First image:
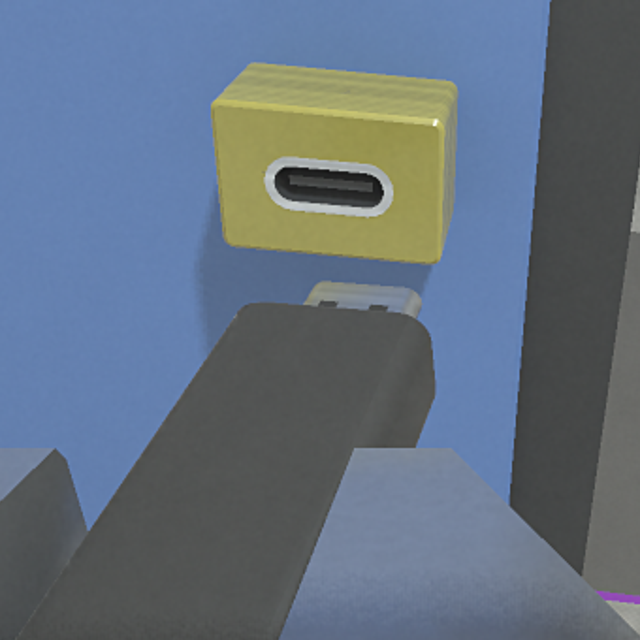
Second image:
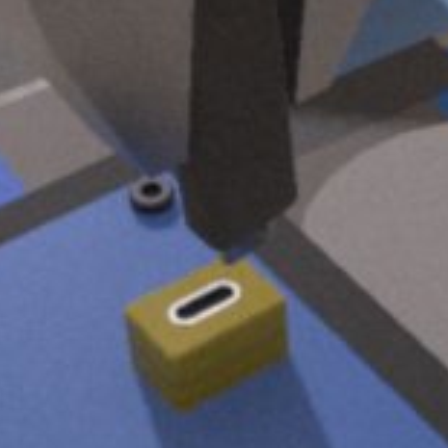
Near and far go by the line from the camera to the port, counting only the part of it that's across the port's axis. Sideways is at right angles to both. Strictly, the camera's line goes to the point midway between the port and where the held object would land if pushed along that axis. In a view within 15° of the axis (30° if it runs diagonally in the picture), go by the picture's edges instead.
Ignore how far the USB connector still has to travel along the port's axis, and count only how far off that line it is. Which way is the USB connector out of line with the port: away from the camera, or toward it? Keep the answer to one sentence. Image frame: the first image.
It is out of line away from the camera.

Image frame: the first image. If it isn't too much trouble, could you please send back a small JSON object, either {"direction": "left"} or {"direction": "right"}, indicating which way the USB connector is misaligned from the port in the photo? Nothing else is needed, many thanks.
{"direction": "right"}

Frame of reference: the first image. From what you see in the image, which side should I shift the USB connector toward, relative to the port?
The left

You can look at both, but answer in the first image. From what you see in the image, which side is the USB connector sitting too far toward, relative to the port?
The right

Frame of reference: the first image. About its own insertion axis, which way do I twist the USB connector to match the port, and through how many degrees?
Clockwise, through 5 degrees.

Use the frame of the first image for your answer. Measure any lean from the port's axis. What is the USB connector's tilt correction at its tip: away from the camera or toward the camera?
The tip needs 8° away from the camera.

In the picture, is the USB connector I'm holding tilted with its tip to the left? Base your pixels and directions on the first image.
No

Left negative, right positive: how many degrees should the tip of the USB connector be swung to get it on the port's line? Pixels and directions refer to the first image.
-3°
